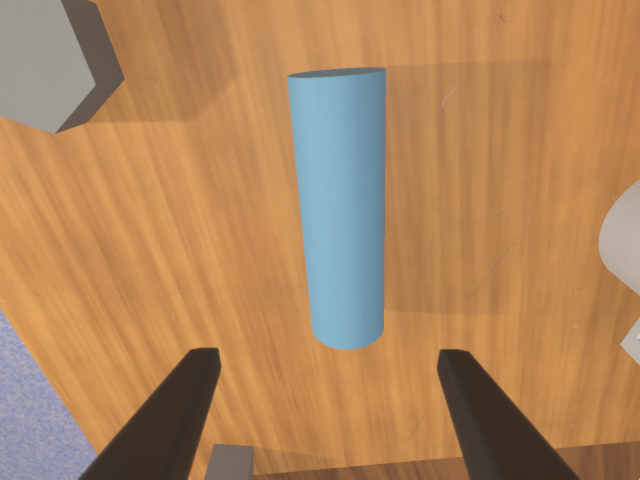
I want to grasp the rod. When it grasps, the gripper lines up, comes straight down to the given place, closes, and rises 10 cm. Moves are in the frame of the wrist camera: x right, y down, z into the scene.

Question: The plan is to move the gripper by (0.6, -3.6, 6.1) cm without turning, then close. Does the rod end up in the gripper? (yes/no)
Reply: no

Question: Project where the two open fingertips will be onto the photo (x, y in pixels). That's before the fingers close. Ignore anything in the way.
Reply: (271, 229) and (408, 229)
